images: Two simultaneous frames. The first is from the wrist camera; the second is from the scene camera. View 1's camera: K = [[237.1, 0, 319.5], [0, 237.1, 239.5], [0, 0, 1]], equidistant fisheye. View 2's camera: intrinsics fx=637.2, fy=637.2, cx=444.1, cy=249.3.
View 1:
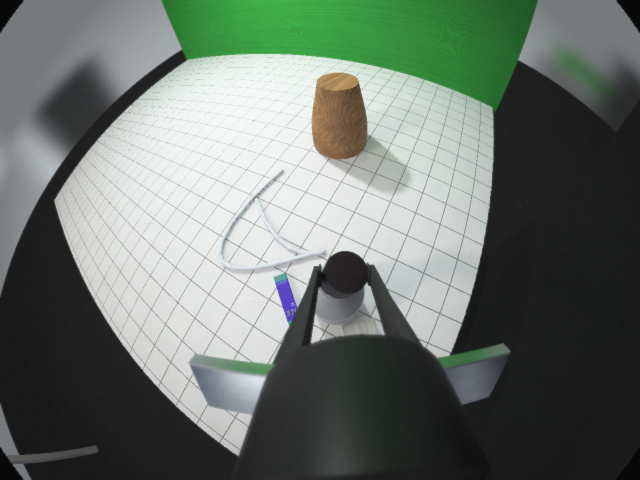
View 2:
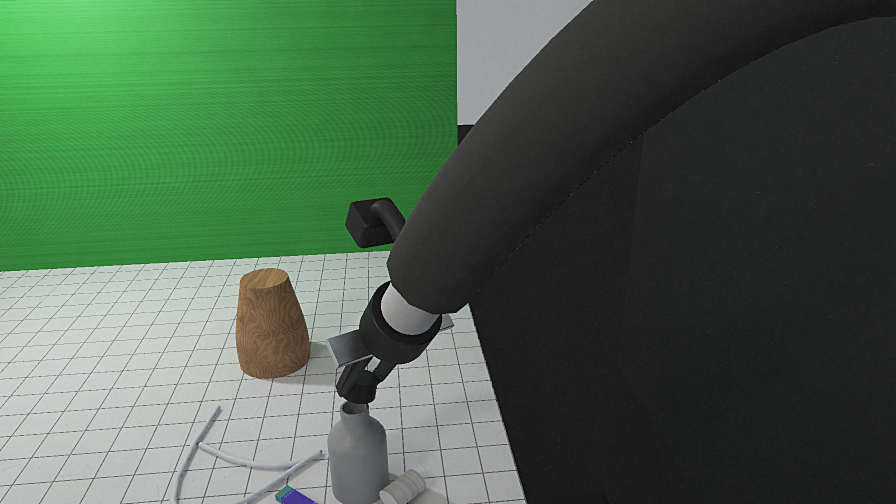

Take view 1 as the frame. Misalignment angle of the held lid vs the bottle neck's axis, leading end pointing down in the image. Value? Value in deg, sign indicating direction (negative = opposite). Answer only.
1

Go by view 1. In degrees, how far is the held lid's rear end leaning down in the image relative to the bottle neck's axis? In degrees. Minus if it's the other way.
-1

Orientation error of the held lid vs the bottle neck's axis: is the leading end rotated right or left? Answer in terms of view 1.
left

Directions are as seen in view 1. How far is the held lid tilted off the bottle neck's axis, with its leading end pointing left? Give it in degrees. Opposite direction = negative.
14

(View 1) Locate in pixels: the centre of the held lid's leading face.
(340, 279)

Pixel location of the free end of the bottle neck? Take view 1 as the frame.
(334, 282)

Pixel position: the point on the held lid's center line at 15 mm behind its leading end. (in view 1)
(345, 273)

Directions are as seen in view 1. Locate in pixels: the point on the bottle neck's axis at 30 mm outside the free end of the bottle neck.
(332, 272)

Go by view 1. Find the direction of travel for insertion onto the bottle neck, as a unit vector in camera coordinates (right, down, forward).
[0.09, 0.41, 0.91]

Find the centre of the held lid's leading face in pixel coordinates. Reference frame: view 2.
(358, 395)

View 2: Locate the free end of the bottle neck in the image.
(354, 407)

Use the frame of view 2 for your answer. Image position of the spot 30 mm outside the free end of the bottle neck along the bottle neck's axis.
(351, 380)

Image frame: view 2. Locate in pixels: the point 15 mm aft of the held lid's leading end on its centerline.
(360, 381)

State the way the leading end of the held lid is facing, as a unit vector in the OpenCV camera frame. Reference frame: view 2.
[-0.18, 0.95, 0.26]

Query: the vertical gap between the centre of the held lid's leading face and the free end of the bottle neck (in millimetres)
11 mm

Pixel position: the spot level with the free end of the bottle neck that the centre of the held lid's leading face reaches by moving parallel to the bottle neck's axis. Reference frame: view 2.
(359, 405)

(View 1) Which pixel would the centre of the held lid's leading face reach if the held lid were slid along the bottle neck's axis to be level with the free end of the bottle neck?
(340, 282)
